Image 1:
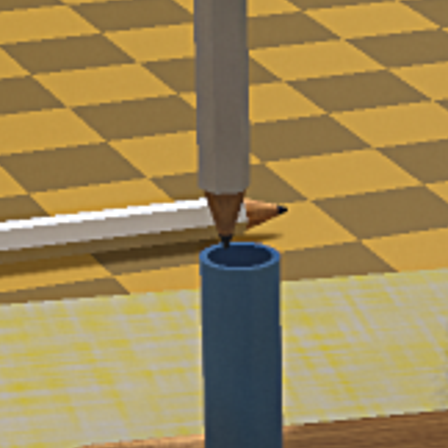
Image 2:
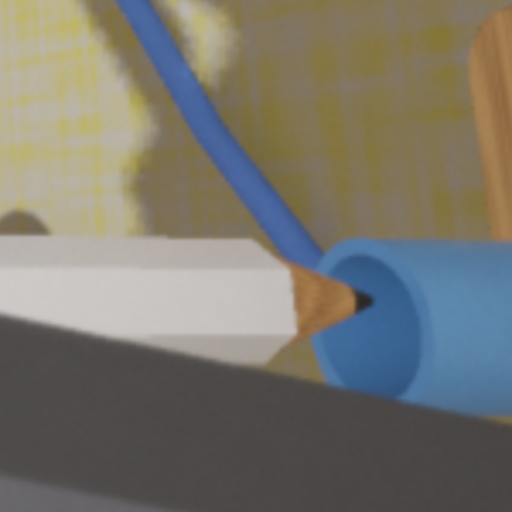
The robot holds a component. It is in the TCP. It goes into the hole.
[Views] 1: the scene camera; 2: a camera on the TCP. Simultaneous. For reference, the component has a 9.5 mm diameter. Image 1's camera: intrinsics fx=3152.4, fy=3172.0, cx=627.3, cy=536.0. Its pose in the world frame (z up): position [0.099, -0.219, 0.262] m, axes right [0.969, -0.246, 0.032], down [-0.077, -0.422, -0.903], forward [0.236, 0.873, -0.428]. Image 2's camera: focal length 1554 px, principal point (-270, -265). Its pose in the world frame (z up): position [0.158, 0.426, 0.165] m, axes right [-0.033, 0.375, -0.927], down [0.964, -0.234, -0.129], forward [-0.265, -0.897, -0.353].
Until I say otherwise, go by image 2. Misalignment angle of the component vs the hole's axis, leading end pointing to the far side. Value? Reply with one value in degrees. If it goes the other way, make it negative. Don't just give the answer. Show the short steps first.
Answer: If it were straight, the component would be seen about 47° from end-on
It's seen about 47° from end-on
Its tail end leans 47 - 47 = 0°
Answer: 0
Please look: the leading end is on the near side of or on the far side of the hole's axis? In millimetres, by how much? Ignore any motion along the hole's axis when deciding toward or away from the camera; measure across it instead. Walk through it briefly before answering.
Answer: Image 2: leading end at (370, 300), hole at (368, 327)
Image 1: leading end at (226, 247), hole at (239, 255)
Let g be the gap along the axis, d the offset away from image 2's camera, and s the offset downward in image 2
s ≈ -2.1 mm
In image 2 it looks -0.4 mm out along the axis: 0.73 g + 0.68 d + 0.01 s = -0.4
In image 1 it looks 1.5 mm out along the axis: 0.94 g - 0.34 d + 0.08 s = 1.5
Solving: g = 1.1 mm, d = -1.8 mm
Answer: 1.8 mm to the near side
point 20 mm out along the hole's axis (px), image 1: (237, 149)
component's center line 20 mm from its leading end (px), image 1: (223, 141)
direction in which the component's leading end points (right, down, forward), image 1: [-0.03, 0.90, 0.43]
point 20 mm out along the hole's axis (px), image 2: (174, 328)
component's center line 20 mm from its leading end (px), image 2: (174, 300)
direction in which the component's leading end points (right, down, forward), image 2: [0.93, 0.13, 0.35]
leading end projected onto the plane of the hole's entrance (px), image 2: (380, 300)
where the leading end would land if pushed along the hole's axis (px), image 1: (226, 253)
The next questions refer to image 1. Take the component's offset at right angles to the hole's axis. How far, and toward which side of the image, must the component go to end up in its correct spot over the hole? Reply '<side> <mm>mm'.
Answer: right 2.4mm
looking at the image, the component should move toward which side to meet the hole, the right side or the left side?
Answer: the right side
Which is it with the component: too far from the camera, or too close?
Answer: Too far from the camera, 1.3 mm.
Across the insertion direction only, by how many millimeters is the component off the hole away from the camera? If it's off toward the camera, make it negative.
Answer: +1.3 mm
